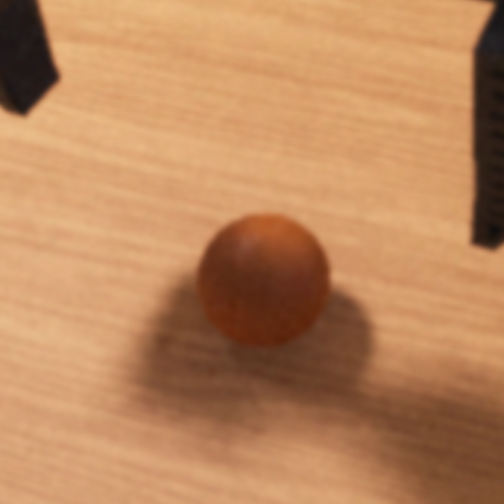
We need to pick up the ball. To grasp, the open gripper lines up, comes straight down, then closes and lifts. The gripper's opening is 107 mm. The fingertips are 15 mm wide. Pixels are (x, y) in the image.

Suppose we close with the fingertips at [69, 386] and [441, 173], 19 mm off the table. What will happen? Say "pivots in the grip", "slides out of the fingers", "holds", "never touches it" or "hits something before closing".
holds
